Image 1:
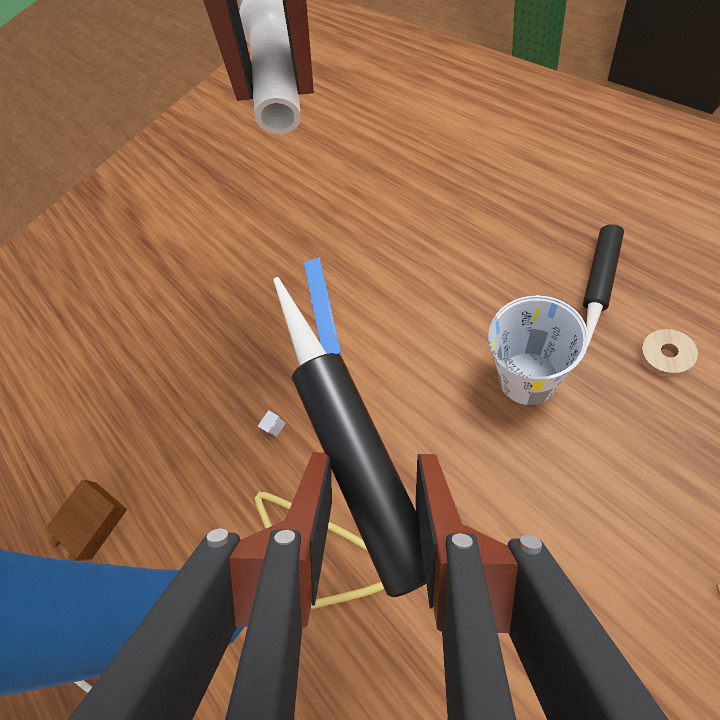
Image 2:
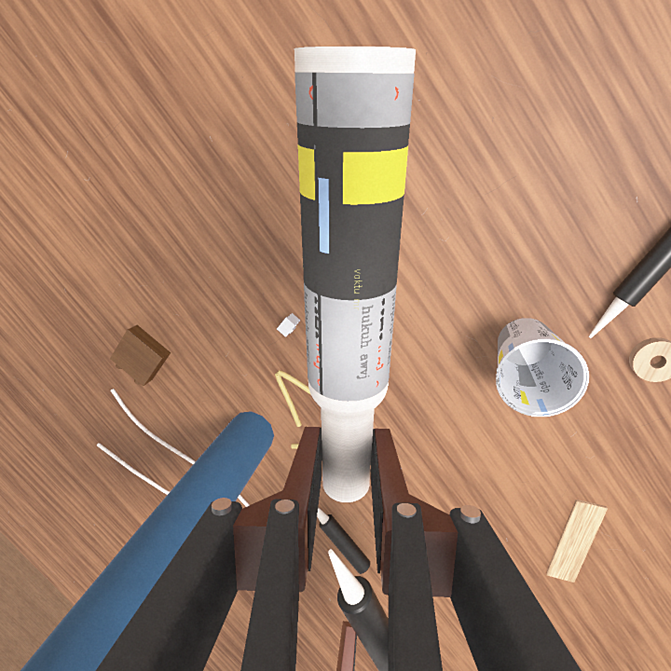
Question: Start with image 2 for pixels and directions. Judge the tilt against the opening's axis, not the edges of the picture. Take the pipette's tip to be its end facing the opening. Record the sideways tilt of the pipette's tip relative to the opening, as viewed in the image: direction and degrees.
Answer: Left, 19°

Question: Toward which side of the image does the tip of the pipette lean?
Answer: Left

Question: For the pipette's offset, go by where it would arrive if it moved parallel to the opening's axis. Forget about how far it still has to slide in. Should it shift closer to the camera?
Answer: Yes

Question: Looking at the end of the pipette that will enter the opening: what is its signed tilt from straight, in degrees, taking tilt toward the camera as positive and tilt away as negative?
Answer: -2°

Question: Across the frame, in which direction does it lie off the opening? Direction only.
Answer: left

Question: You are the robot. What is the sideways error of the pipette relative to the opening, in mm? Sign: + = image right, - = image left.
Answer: -6.3 mm
